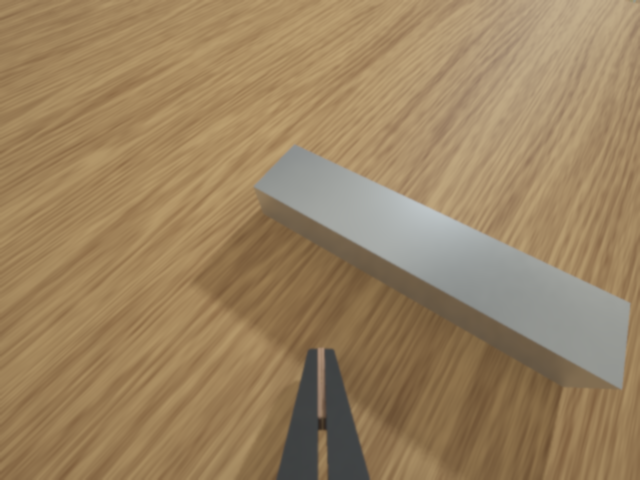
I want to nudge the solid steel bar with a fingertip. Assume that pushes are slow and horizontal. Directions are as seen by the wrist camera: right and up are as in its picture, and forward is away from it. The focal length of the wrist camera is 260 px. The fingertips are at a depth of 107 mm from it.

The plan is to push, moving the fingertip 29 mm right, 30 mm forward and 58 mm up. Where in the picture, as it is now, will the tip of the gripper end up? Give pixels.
[376, 218]

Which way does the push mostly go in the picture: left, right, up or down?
up

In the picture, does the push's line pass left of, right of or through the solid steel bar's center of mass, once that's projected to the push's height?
Left of it

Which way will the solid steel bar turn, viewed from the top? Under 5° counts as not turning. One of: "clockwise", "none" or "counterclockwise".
clockwise
